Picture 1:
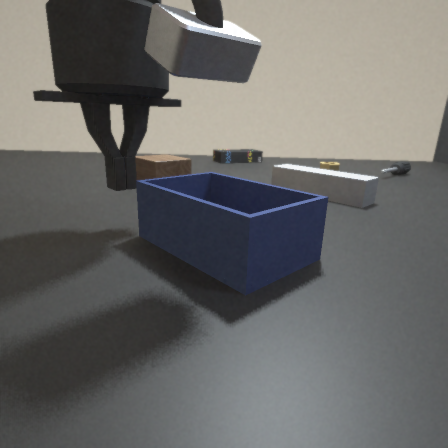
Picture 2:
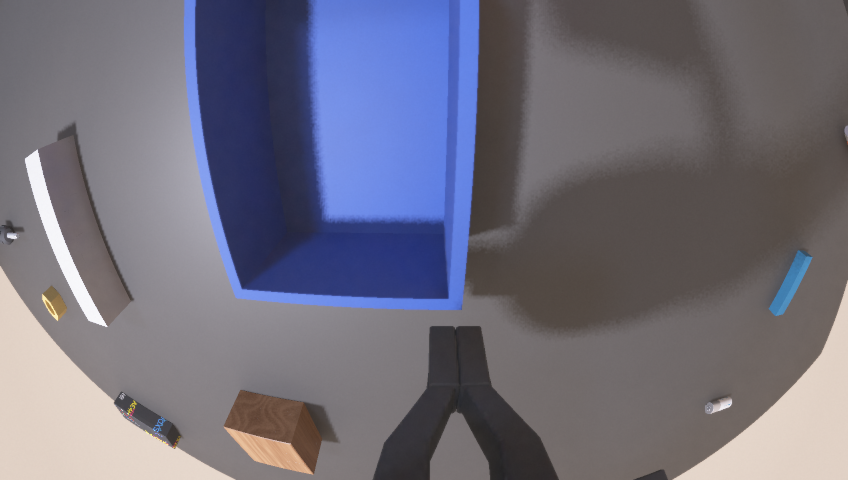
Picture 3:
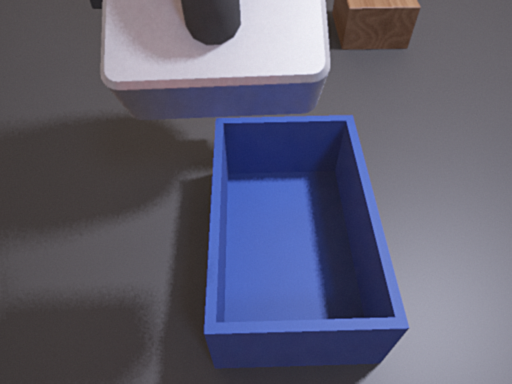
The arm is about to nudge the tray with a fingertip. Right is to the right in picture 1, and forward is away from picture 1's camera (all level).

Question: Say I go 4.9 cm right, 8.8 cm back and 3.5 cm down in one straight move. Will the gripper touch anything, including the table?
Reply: Yes
